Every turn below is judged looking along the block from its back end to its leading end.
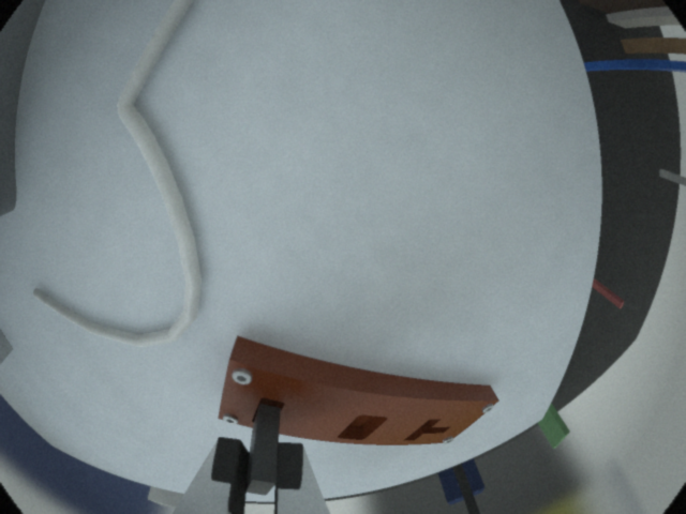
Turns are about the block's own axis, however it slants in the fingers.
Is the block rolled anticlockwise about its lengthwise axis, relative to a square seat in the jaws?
no

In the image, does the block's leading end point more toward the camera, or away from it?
away
